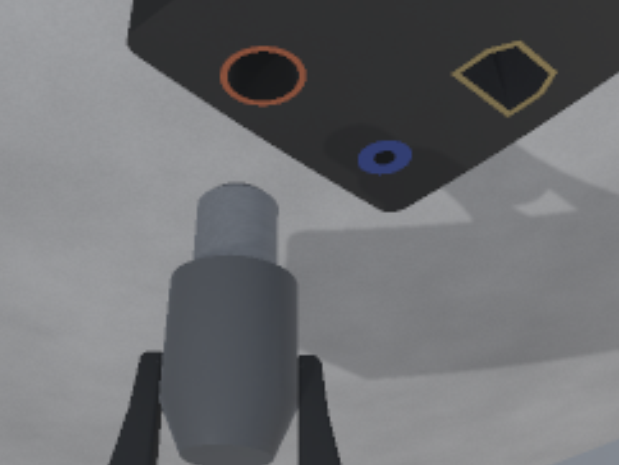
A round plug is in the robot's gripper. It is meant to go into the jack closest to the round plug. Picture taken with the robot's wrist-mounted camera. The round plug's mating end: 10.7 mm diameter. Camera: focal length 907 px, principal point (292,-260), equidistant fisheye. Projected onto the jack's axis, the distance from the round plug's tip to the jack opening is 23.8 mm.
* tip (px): (238,197)
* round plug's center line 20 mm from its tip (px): (232,326)
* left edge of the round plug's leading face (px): (210,196)
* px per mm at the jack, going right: 6.5
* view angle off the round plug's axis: 56°
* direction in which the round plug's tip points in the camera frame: [0.00, -0.46, 0.89]
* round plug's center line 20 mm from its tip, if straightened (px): (238,322)
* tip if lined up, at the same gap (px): (266,197)
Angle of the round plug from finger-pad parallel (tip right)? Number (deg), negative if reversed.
0
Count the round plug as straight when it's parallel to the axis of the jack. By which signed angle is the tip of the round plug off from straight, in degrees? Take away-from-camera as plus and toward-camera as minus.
-3°
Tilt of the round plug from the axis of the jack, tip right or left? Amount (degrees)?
2° right
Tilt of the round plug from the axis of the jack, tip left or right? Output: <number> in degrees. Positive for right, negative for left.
2
